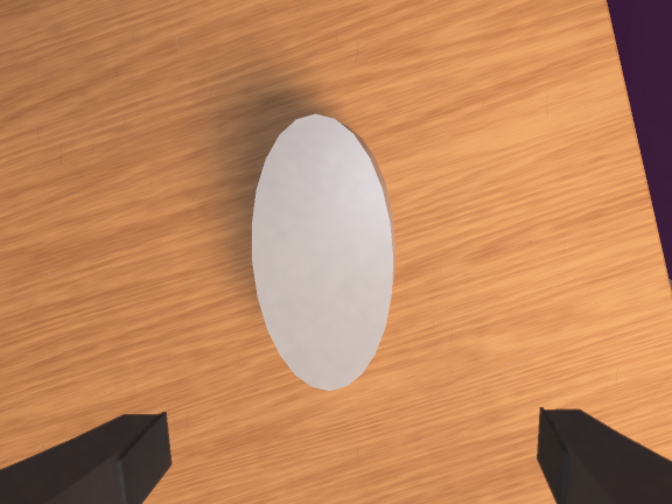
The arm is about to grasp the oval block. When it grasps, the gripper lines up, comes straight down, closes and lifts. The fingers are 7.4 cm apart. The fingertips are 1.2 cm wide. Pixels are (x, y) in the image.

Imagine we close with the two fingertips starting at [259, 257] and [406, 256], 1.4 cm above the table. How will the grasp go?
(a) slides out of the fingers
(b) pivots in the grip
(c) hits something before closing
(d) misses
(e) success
e
